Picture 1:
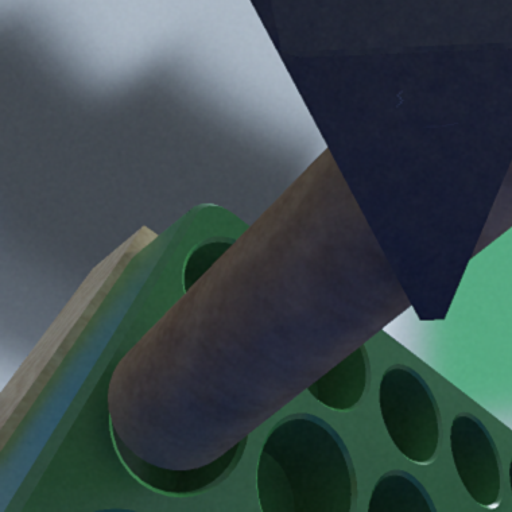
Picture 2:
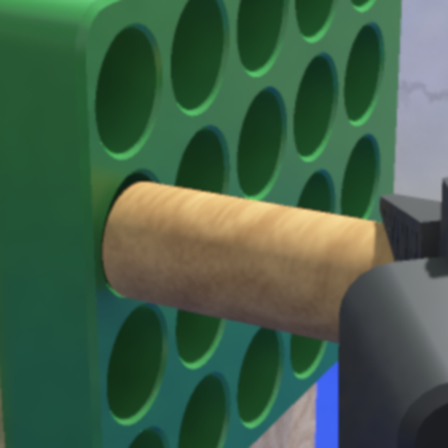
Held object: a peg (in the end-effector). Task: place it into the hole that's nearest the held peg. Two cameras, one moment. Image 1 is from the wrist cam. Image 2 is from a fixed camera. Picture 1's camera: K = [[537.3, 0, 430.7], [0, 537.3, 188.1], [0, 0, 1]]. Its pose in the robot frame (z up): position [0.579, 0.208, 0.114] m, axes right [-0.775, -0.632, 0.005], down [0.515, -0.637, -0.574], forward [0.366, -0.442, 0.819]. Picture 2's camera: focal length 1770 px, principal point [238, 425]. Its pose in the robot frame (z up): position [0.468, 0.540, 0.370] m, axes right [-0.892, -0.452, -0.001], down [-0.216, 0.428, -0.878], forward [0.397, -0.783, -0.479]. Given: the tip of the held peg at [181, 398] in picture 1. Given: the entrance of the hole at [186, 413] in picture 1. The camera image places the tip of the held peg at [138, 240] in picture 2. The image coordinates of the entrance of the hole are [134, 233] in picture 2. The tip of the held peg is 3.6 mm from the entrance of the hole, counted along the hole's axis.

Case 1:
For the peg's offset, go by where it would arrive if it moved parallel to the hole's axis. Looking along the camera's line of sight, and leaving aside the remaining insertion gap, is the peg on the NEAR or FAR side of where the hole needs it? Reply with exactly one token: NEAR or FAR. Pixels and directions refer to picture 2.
NEAR
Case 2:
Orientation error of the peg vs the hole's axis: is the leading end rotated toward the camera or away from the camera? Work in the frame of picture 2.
away
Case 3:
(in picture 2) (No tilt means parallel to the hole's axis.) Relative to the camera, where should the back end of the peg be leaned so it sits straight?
Away from the camera
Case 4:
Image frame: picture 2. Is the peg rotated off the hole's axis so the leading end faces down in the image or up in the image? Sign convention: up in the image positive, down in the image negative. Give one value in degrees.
0
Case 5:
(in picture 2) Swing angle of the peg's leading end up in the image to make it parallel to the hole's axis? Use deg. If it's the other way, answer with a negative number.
0
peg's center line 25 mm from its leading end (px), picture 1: [244, 341]
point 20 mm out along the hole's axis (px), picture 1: [242, 379]
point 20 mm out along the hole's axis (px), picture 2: [199, 246]
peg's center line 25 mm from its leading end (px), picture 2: [215, 255]
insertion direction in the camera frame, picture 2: [-0.89, -0.22, 0.40]
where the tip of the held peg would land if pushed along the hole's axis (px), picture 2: [126, 238]
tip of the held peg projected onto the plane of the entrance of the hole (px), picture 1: [171, 404]
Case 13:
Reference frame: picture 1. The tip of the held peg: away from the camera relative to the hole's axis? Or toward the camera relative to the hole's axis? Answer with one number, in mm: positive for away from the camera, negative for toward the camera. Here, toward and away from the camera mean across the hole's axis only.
-2.2
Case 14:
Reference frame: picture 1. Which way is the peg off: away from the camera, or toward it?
toward
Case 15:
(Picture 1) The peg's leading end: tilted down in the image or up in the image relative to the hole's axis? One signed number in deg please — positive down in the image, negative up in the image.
7
